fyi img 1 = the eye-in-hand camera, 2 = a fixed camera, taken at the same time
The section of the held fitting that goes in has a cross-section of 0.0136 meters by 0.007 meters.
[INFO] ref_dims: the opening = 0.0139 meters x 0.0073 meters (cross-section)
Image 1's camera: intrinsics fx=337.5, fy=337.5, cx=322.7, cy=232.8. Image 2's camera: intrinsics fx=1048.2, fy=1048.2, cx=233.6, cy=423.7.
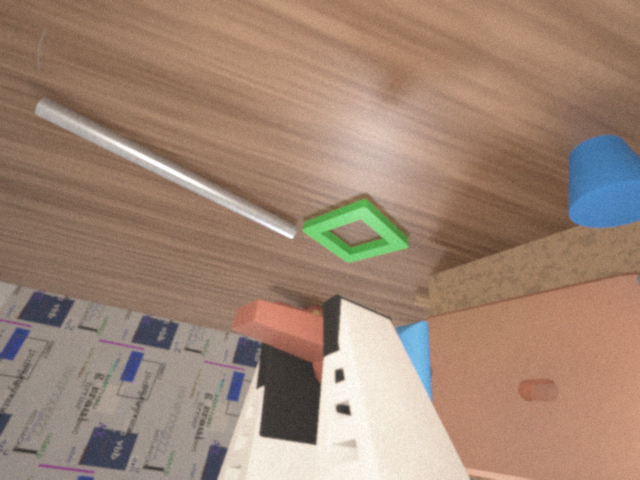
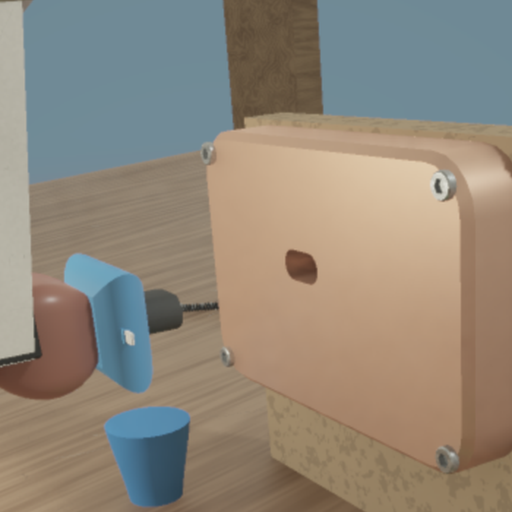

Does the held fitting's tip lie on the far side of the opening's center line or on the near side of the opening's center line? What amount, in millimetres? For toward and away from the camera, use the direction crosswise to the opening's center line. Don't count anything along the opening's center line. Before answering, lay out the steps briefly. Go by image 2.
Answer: Image 2: tip at (170, 307), opening at (301, 266)
Image 1: tip at (416, 373), opening at (537, 390)
Let g be the gap along the axis, d the offset away from image 2's camera, and s the offset downward in image 2
s ≈ 2.6 mm
In image 2 it looks 26.9 mm out along the axis: 0.86 g + 0.51 d = 26.9
In image 1 it looks 33.4 mm out along the axis: 0.46 g - 0.71 d + 0.53 s = 33.4
Solving: g = 41.9 mm, d = -17.9 mm
Answer: Near side, 17.9 mm

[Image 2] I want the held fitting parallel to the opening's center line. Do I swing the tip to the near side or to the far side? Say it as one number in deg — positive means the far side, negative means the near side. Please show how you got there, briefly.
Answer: Tip at (170, 307)
20 mm back along its center line: (73, 326)
If it were straight, that would be at (75, 328)
The difference has a component of 2.0 px to the far side
At about 1.65 px/mm, that's 2.0 / 1.65 = 1.2 mm
Its tail end leans asin(1.2 / 20) = 3° that way, so its tip points to the near side
Answer: 3

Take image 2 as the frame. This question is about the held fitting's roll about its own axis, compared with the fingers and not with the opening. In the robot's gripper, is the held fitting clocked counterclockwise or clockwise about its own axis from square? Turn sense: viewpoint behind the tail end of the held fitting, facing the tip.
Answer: Clockwise

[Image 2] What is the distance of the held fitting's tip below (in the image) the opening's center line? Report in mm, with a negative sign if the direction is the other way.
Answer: 2.6
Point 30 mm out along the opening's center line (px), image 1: (485, 370)
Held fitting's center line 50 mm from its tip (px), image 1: (294, 331)
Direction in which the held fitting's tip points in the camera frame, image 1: [0.78, 0.42, 0.47]
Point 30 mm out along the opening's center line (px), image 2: (184, 291)
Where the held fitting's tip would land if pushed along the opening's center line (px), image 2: (344, 269)
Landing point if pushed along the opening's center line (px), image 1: (491, 397)
